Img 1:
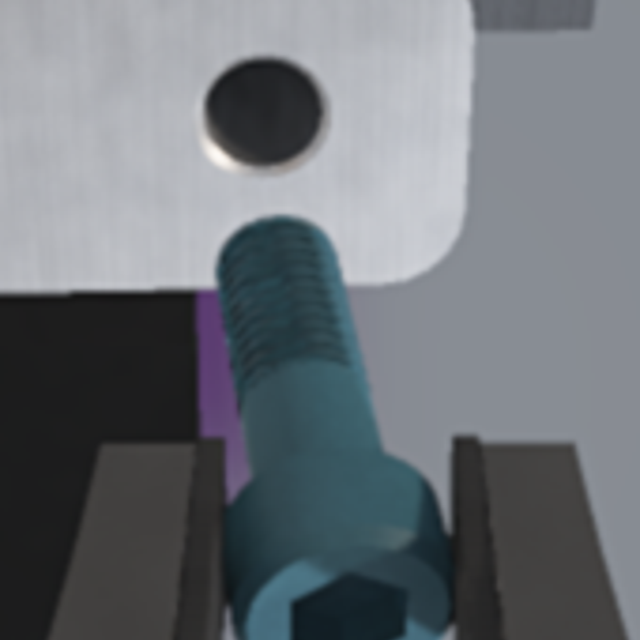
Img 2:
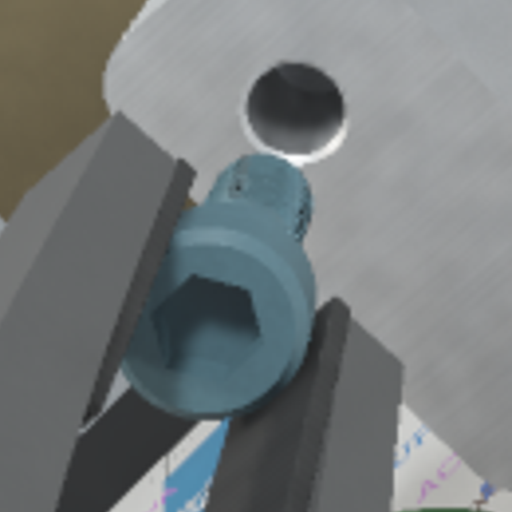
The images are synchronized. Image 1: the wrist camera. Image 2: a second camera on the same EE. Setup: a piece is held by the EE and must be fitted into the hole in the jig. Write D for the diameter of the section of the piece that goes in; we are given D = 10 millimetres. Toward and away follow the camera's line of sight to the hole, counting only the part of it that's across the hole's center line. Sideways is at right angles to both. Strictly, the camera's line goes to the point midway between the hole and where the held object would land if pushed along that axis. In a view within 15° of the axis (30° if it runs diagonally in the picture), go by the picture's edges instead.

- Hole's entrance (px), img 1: (263, 117)
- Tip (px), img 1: (275, 261)
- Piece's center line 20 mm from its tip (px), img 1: (310, 430)
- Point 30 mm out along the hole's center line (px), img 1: (277, 295)
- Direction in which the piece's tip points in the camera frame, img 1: [-0.15, -0.65, 0.75]
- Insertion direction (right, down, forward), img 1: [-0.07, -0.56, 0.83]
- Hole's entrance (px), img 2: (294, 112)
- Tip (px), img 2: (262, 200)
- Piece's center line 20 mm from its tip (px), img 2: (237, 259)
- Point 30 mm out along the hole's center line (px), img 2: (255, 222)
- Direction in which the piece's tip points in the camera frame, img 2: [-0.07, -0.13, 0.99]
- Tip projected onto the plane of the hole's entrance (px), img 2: (294, 111)
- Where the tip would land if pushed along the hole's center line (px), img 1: (263, 117)
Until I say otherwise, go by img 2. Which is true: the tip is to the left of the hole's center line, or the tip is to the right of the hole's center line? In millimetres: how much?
0.1 mm left
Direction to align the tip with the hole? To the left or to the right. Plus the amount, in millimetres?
0.1 mm right
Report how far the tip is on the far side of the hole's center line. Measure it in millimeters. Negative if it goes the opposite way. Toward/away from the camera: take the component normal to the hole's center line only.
0.0
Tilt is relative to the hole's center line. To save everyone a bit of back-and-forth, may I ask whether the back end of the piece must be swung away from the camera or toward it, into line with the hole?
Away
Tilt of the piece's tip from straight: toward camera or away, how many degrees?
Away, 8°
